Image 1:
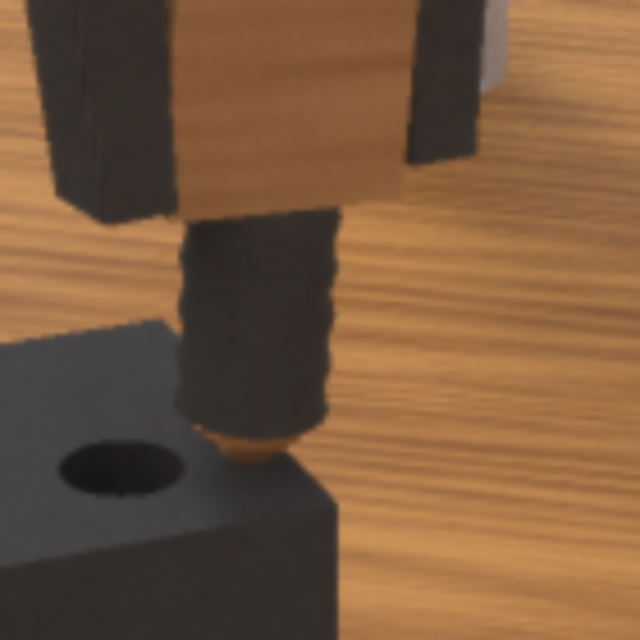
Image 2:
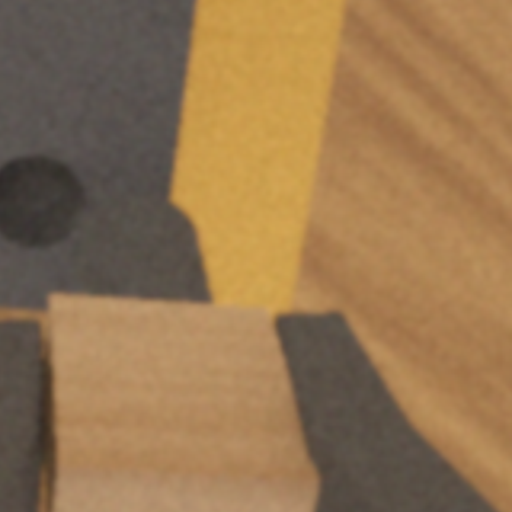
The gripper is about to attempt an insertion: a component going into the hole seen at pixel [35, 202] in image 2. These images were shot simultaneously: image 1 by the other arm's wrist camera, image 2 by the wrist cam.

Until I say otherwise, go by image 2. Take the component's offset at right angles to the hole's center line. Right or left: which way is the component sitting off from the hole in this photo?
right
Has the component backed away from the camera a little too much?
Yes
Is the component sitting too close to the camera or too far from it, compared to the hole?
Too far
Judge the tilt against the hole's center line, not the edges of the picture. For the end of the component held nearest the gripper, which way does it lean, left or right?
right
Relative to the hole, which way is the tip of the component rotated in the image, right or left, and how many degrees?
Left, 2.0 degrees
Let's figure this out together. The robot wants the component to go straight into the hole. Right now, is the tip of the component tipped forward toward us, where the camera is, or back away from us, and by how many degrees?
Forward toward us, 3.4 degrees.
